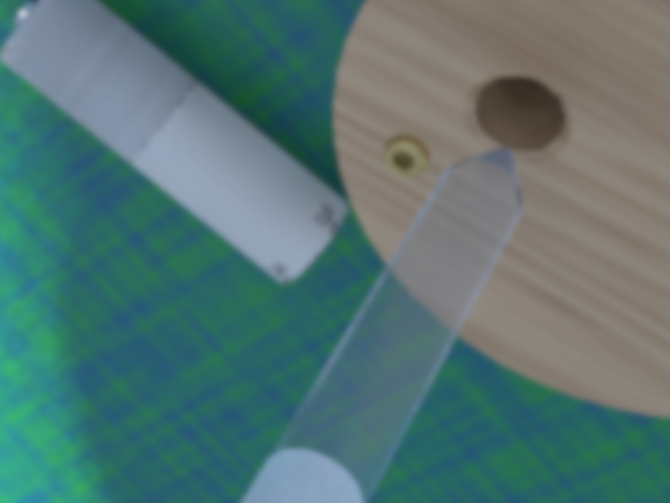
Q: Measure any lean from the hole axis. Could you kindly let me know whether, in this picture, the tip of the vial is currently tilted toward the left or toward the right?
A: The tip is tilted toward the right.

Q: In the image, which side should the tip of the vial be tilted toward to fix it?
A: Left

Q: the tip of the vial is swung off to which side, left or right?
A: right

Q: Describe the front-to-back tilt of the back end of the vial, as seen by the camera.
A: Leaning toward the camera

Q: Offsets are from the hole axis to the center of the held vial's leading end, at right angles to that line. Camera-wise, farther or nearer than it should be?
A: Farther
